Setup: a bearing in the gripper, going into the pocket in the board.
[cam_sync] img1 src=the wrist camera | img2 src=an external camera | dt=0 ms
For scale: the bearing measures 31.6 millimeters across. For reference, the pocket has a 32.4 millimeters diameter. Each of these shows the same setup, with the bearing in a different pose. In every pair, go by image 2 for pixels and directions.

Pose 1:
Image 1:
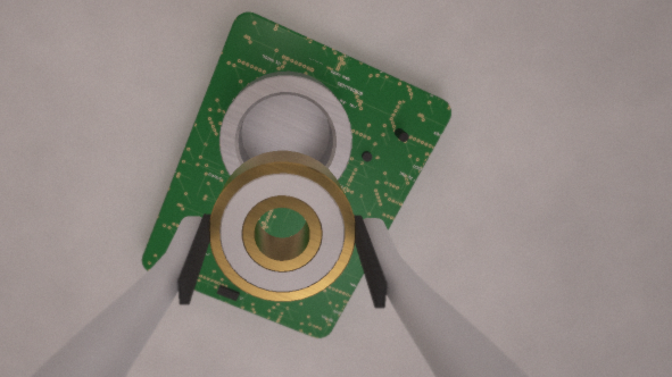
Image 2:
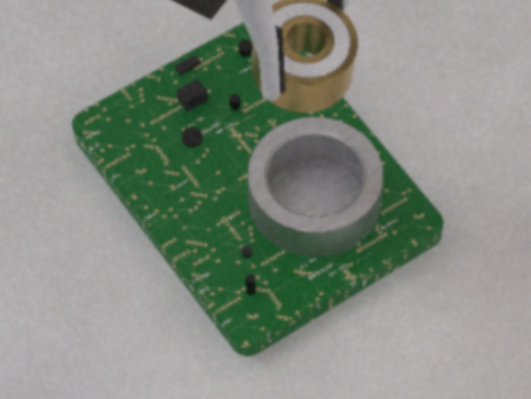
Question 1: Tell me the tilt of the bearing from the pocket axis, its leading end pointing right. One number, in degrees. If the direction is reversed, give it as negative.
-4
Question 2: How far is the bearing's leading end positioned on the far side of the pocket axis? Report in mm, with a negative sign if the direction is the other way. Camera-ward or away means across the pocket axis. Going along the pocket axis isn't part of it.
+3.9
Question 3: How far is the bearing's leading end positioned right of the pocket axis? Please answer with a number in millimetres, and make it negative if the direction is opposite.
-4.6
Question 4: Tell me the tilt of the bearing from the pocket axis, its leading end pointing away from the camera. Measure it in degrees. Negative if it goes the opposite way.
+2
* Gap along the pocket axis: 53.0 mm

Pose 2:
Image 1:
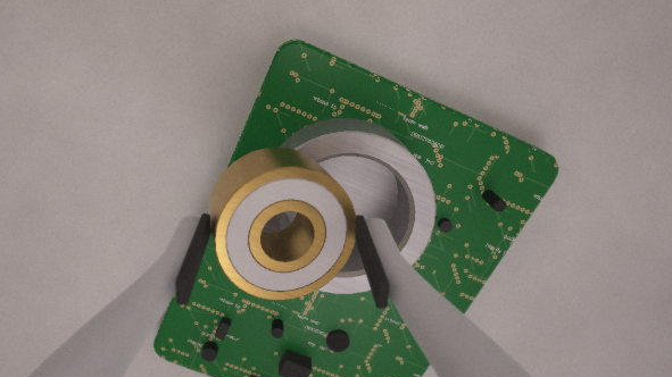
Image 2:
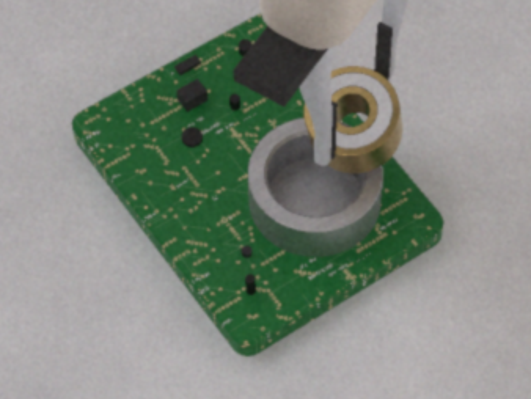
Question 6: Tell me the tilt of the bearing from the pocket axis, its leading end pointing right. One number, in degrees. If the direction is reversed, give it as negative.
+6
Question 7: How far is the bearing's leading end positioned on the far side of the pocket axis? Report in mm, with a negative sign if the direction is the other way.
+14.1
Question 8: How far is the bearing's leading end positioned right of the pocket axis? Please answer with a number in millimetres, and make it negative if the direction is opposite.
+13.0
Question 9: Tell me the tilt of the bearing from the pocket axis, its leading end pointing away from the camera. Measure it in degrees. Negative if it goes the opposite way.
+11
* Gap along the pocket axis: 5.8 mm

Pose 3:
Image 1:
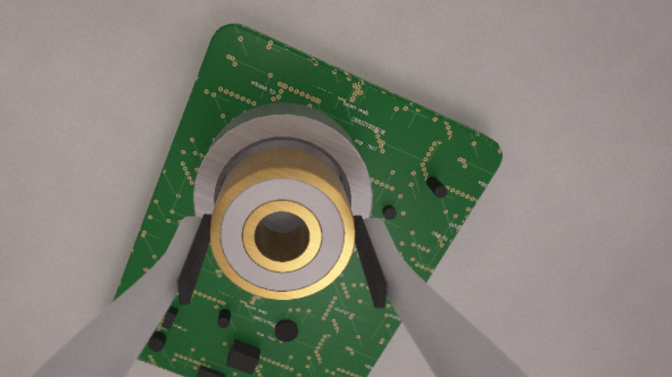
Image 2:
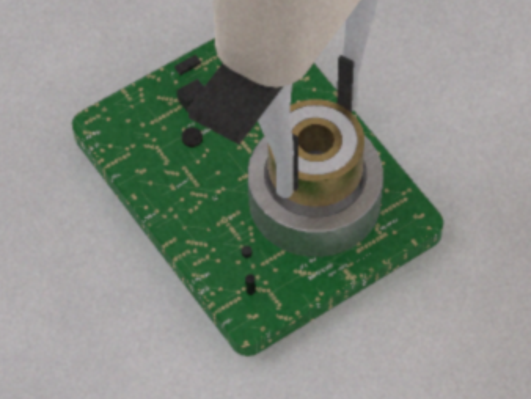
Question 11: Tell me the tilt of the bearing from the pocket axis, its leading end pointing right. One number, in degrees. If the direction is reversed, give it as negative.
0
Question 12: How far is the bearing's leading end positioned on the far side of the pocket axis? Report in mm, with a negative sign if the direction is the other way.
0.0
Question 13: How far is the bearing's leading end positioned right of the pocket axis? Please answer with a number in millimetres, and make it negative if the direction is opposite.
0.0
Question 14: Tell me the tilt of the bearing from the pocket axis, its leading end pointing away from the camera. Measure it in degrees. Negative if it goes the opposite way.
0
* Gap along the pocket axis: 4.4 mm

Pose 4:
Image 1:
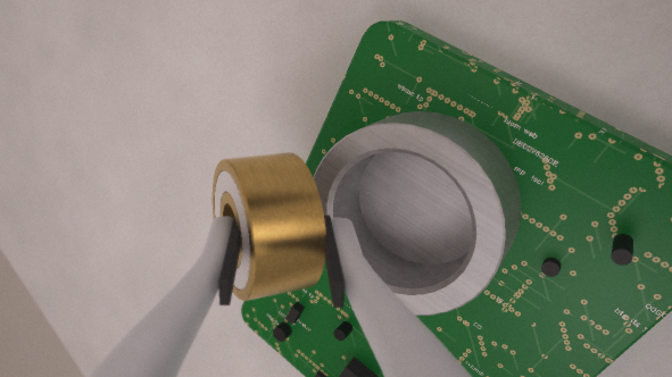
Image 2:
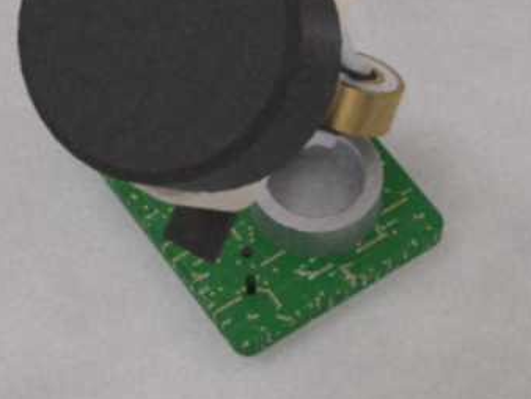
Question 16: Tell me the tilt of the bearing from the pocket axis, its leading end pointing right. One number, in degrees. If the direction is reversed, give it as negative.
-16
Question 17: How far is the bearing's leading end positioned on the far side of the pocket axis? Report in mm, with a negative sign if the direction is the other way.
+18.1
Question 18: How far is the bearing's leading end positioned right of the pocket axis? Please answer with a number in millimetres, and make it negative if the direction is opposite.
+9.5
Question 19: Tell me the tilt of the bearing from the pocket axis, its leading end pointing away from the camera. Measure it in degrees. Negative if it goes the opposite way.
-31
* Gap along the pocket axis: 9.5 mm

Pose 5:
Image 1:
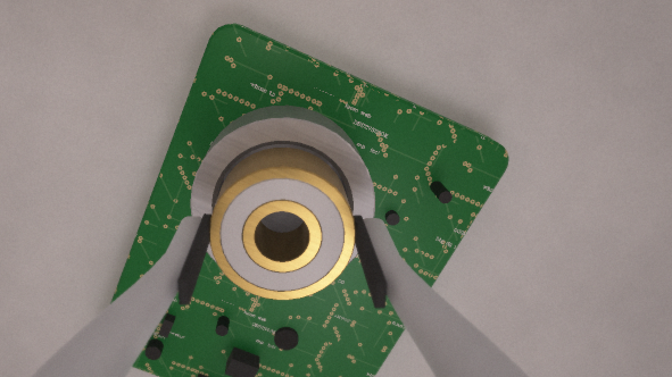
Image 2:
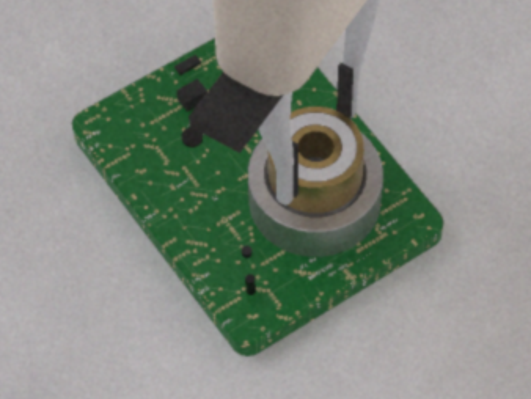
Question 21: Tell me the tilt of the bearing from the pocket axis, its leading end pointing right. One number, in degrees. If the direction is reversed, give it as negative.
0
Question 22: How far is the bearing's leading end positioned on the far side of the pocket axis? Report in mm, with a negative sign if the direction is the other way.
0.0
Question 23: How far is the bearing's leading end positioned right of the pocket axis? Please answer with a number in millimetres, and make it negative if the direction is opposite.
0.0
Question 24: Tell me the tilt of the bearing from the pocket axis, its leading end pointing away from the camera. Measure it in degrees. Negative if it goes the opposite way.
0
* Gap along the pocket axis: 0.3 mm

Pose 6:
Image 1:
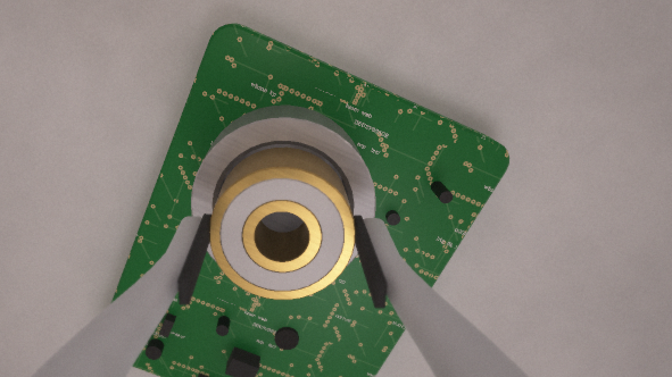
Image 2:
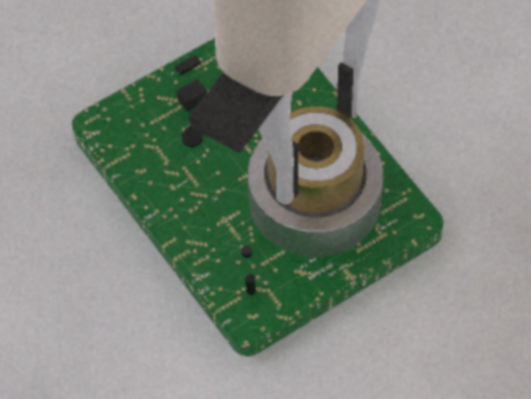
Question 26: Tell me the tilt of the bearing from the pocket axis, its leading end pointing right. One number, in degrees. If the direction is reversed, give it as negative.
0
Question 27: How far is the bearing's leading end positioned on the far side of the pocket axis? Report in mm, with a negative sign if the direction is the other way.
0.0
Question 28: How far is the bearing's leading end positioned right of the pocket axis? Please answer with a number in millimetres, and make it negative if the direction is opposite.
0.0
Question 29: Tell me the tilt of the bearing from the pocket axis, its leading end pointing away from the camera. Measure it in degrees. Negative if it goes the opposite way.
0
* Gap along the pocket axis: 0.3 mm
